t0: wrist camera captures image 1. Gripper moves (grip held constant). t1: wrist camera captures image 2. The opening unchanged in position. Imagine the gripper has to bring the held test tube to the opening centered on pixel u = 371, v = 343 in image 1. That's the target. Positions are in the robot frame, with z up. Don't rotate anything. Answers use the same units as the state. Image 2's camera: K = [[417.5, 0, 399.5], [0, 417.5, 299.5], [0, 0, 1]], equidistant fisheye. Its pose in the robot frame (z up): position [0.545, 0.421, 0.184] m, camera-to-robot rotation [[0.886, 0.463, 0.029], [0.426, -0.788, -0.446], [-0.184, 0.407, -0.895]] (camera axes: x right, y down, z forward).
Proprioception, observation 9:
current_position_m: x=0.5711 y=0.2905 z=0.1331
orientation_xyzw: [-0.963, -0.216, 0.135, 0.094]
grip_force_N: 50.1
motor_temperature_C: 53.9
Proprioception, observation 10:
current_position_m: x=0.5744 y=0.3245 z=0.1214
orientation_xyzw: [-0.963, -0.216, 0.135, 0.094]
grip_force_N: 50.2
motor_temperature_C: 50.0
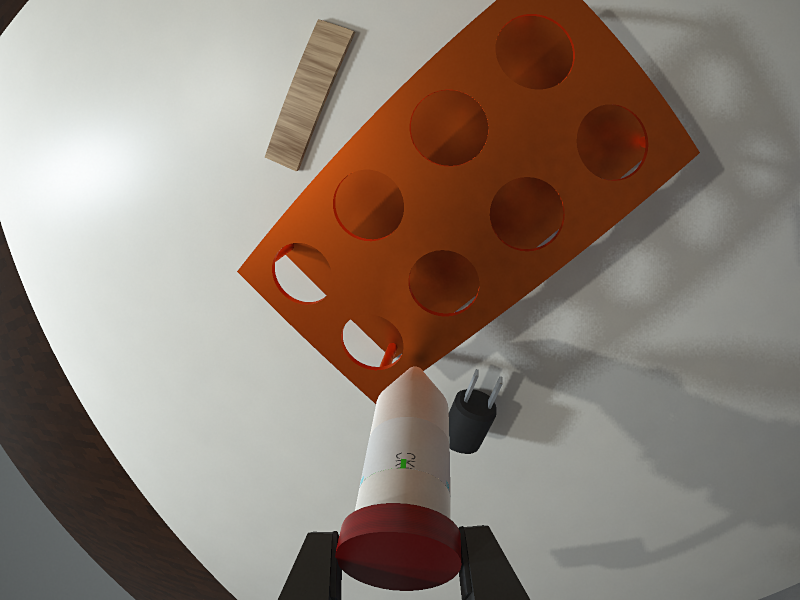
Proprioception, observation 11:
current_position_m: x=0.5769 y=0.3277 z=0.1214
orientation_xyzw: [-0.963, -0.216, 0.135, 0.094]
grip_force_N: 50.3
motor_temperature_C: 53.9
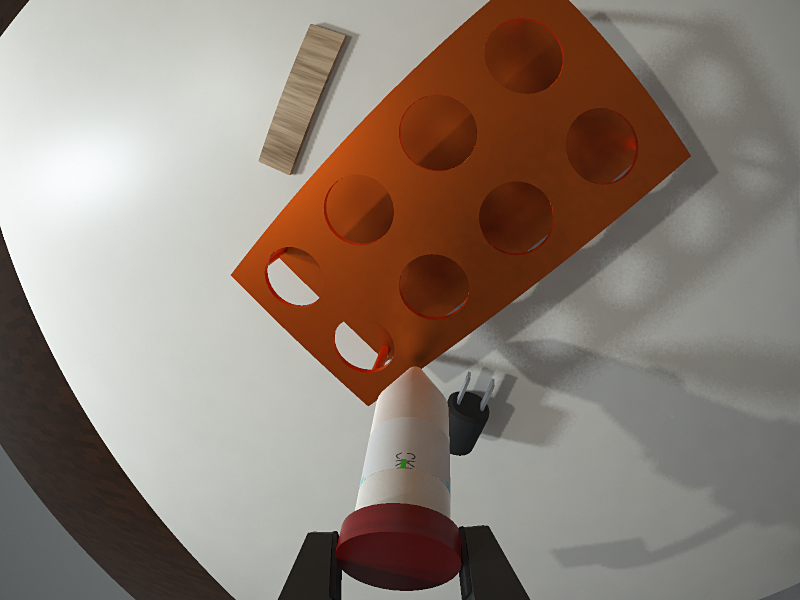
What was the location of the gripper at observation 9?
x=0.5711 y=0.2905 z=0.1331
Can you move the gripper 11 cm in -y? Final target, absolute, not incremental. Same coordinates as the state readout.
x=0.5769 y=0.2177 z=0.1214
